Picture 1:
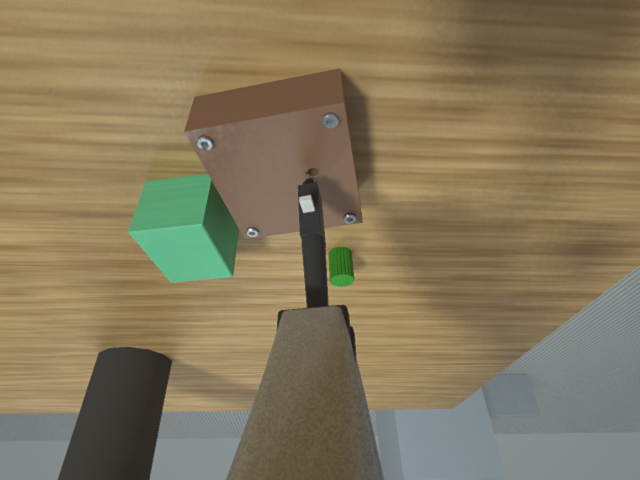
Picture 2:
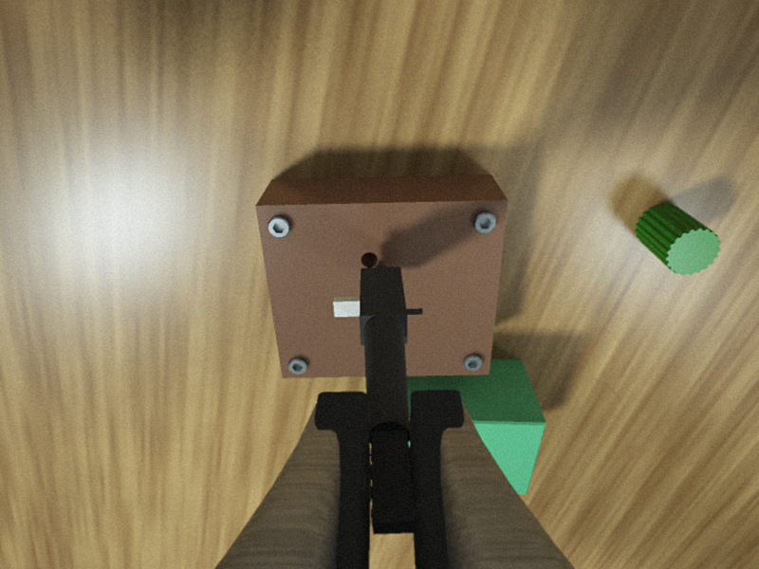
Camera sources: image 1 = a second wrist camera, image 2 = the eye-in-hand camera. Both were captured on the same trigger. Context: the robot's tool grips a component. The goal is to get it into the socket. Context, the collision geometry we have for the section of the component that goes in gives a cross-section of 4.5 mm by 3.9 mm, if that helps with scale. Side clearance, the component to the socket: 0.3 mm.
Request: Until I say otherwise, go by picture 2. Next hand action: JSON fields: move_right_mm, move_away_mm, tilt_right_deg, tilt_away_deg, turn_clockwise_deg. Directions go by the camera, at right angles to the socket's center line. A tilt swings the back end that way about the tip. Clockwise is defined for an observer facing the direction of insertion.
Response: {"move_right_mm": -2.9, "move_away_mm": -2.1, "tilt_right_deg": -1, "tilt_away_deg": 2, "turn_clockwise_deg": 0}
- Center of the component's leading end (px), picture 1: (309, 181)
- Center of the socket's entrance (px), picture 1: (313, 172)
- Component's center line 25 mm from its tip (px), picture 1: (312, 232)
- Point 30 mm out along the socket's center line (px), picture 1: (314, 233)
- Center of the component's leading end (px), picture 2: (380, 270)
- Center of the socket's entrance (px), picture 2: (369, 260)
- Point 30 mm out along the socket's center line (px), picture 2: (366, 323)
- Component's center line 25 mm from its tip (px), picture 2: (383, 320)
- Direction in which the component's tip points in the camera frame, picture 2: [-0.02, -0.46, 0.89]
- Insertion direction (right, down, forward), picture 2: [0.00, -0.49, 0.87]
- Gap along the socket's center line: 1.7 mm
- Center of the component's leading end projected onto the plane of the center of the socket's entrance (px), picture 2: (380, 267)
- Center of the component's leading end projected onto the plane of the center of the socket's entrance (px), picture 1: (309, 178)
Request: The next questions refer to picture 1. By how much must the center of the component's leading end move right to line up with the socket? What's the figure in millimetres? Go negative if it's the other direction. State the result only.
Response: 1.6
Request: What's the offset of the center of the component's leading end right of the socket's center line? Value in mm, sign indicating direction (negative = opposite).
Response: -1.6
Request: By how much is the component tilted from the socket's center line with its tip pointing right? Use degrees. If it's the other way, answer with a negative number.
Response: -2.1
